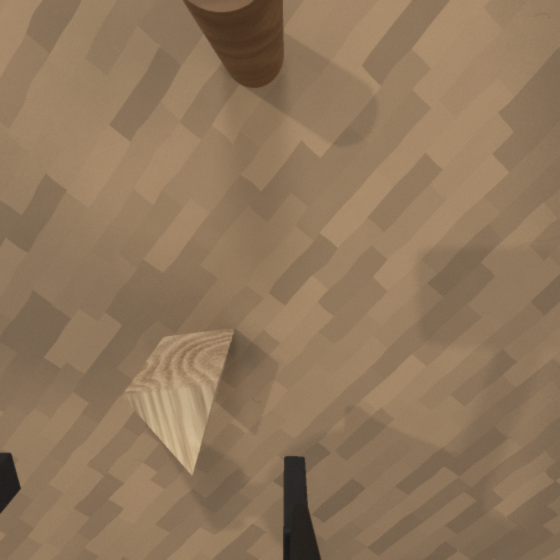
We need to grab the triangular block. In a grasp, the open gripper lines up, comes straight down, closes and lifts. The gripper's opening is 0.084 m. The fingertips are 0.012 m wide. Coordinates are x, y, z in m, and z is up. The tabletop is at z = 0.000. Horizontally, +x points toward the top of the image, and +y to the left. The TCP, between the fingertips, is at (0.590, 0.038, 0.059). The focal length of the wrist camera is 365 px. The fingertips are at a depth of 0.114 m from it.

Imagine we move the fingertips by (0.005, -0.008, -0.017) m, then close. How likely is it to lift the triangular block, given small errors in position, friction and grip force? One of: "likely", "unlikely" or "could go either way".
could go either way
